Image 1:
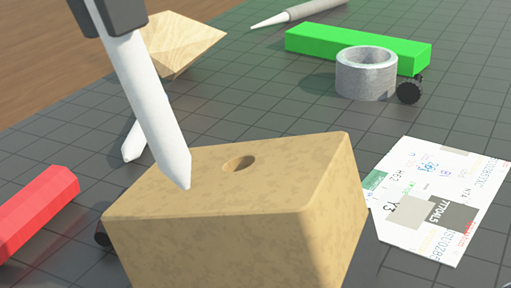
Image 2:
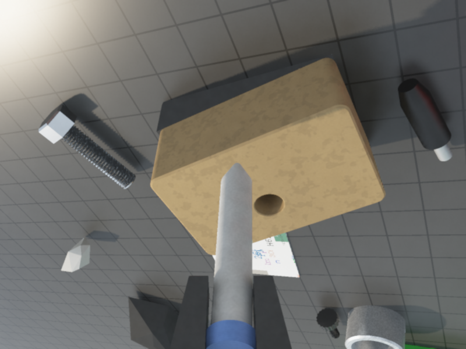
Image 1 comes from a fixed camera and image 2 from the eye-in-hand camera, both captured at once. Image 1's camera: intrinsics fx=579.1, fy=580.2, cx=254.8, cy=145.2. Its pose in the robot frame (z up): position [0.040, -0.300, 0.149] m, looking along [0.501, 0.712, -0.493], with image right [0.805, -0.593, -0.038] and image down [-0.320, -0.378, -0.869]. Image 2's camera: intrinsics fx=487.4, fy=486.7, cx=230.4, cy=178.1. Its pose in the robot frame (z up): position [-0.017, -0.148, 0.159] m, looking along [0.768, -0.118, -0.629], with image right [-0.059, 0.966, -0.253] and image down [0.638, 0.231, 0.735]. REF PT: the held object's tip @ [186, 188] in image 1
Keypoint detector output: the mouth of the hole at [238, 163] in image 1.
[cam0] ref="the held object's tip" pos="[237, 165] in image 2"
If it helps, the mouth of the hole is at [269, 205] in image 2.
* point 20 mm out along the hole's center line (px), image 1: [220, 112]
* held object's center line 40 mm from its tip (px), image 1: [134, 68]
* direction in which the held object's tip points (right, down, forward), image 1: [0.31, 0.86, 0.42]
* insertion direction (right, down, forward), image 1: [0.29, 0.88, 0.38]
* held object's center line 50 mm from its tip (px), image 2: [233, 284]
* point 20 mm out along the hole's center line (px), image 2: [272, 244]
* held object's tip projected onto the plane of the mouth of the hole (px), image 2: [237, 149]
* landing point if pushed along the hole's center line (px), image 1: [195, 212]
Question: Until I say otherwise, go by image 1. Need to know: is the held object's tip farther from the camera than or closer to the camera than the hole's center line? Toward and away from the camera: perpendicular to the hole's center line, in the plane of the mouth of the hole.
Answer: closer
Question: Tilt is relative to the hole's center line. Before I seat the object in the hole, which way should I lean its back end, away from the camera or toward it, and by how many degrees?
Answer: Away from the camera, by 2 degrees.
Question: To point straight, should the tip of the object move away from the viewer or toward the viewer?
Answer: toward
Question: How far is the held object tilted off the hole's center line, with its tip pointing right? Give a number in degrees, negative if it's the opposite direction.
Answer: 1
